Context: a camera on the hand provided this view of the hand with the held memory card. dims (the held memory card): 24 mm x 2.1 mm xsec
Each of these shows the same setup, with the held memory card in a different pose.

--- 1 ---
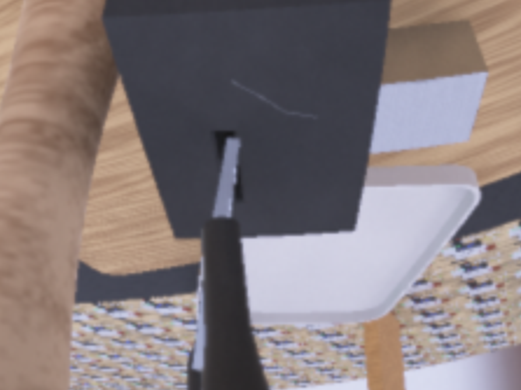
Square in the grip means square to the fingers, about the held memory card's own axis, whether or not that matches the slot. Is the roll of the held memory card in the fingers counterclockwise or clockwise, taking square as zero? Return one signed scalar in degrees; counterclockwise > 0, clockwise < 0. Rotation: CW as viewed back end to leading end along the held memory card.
0.4

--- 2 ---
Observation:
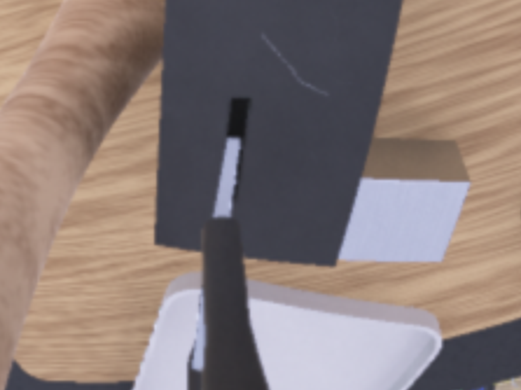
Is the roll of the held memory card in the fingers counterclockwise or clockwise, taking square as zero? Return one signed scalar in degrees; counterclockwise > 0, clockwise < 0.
0.0

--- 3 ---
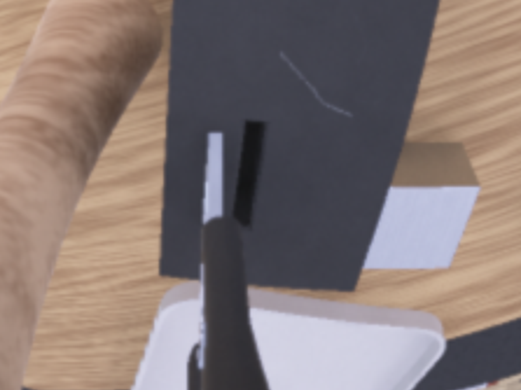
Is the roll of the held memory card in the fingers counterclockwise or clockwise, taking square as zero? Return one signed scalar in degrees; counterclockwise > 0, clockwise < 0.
1.5

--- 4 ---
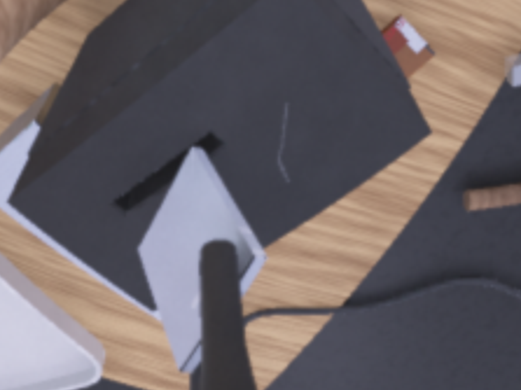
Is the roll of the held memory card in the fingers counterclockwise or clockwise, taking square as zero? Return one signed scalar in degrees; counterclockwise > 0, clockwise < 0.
-24.3

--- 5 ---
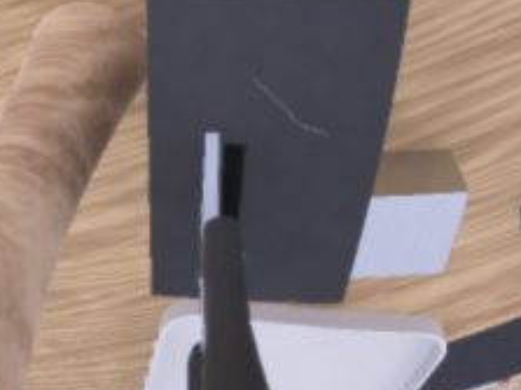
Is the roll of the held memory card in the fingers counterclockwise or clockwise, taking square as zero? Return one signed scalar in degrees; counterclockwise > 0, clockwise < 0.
5.3

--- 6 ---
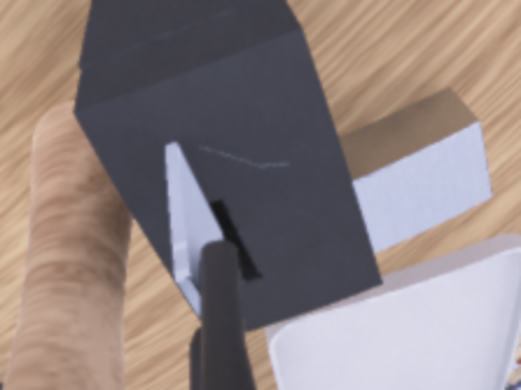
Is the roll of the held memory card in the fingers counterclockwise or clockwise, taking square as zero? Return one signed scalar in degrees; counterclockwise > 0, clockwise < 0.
24.1

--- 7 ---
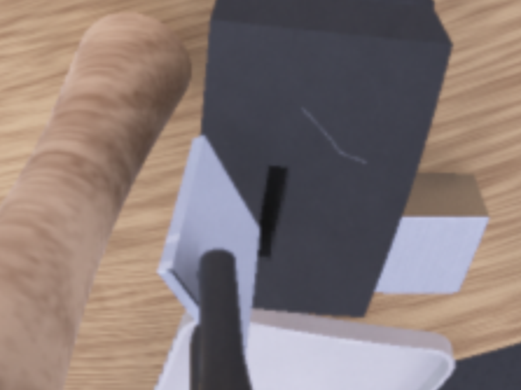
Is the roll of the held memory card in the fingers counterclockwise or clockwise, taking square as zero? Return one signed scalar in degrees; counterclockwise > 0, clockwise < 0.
30.5

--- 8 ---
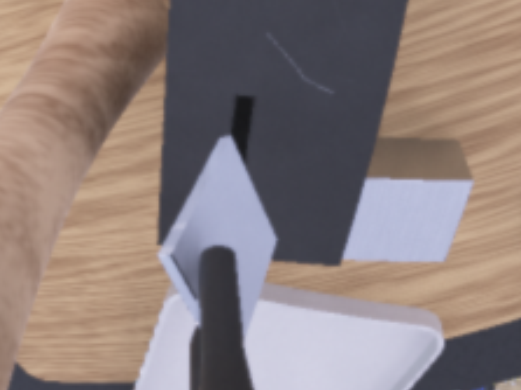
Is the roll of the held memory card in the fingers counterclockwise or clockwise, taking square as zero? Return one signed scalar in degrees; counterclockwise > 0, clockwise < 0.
28.3
